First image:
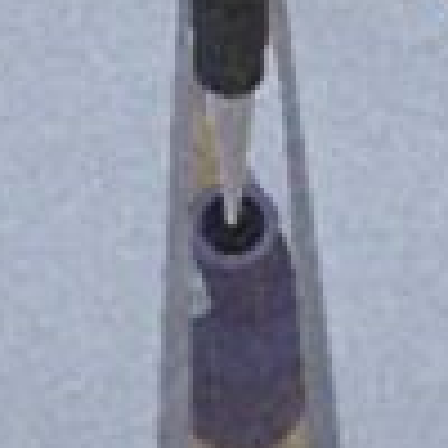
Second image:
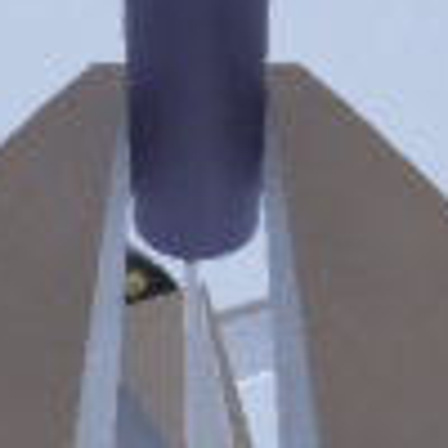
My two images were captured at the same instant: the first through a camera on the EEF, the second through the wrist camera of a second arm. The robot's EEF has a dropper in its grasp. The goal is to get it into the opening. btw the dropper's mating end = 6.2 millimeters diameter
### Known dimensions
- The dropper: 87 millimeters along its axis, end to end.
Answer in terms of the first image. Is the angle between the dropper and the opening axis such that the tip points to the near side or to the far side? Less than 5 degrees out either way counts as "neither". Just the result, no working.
near side
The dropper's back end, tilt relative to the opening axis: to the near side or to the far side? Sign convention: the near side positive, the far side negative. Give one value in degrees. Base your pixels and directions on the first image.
-11
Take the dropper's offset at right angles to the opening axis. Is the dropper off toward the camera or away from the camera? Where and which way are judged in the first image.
toward the camera
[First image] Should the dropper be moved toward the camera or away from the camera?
away from the camera
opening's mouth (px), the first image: (232, 223)
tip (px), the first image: (232, 219)
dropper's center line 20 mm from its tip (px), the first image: (231, 136)
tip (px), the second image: (189, 260)
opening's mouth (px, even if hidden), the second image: (196, 217)
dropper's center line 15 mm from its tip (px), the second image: (201, 367)
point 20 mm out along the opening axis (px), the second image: (196, 346)
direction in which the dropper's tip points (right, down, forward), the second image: [-0.09, -0.87, -0.49]
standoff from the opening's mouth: 8.2 mm
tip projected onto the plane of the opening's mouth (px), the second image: (188, 204)
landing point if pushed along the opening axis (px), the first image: (233, 238)
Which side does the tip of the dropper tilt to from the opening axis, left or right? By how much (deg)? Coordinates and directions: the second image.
5 degrees left
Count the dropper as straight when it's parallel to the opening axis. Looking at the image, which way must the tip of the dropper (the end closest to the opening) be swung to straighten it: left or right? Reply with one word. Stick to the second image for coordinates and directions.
right
